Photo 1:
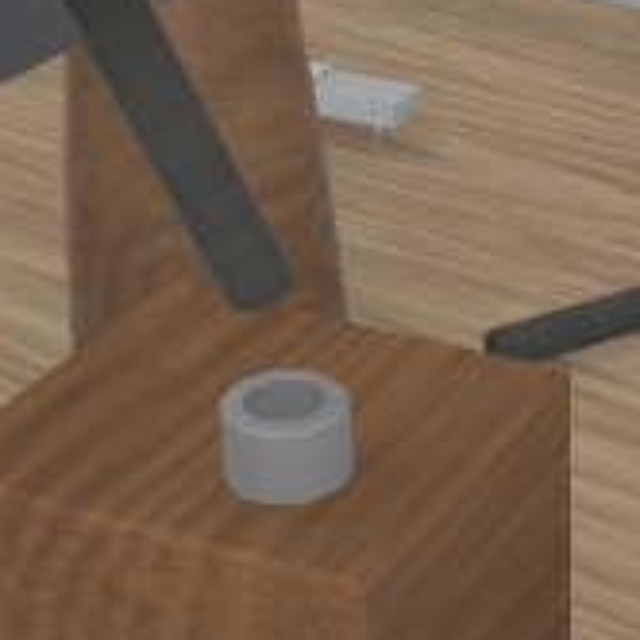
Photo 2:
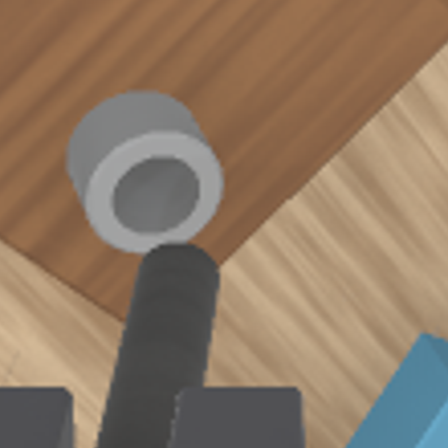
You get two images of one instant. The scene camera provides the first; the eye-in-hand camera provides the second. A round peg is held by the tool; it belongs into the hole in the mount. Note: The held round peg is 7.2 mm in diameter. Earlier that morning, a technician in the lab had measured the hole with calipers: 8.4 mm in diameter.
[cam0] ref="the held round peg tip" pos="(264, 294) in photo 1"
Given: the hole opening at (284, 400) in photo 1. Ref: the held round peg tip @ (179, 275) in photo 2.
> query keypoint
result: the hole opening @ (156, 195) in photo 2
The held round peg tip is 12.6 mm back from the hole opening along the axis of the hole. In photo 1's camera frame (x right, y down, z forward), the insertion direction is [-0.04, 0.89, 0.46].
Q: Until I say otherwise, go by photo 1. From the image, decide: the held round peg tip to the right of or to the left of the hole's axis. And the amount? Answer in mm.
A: 1 mm left
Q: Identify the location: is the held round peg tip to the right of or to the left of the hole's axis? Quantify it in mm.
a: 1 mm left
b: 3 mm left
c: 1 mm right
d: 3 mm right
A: a
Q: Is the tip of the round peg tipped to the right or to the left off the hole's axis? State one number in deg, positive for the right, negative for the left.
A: +21
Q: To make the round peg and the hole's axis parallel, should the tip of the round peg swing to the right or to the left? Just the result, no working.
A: left
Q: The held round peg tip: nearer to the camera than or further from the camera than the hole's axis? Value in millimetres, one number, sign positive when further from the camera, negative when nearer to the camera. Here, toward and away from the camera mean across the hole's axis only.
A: -1
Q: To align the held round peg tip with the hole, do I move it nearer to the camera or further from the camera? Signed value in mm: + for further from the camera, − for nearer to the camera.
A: +1
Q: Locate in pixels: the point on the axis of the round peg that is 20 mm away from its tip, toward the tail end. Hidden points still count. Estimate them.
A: (171, 124)
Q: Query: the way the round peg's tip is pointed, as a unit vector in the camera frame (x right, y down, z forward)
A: [0.32, 0.80, 0.50]
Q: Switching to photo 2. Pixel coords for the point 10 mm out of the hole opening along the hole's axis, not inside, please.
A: (185, 253)
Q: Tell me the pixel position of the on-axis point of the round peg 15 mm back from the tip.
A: (160, 368)
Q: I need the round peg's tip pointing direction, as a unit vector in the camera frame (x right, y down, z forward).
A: [0.00, -0.39, 0.92]
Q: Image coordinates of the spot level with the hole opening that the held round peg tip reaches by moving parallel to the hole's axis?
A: (142, 201)
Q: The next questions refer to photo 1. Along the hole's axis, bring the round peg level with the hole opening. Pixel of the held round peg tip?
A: (272, 404)
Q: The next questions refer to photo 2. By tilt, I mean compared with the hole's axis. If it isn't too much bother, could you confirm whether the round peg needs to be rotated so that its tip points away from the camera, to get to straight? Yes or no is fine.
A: No
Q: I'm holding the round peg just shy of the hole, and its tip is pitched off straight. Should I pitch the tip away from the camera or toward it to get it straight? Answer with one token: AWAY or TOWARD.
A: TOWARD
